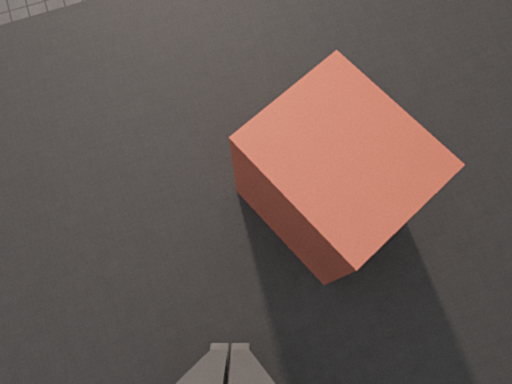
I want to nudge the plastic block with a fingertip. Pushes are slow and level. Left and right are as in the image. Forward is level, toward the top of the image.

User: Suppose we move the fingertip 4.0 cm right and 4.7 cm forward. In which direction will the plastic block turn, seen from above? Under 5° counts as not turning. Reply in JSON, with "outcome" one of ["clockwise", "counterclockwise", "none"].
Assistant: {"outcome": "counterclockwise"}

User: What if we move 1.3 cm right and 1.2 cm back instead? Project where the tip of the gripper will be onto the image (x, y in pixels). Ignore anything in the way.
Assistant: (260, 382)

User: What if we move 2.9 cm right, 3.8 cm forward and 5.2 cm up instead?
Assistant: (313, 238)
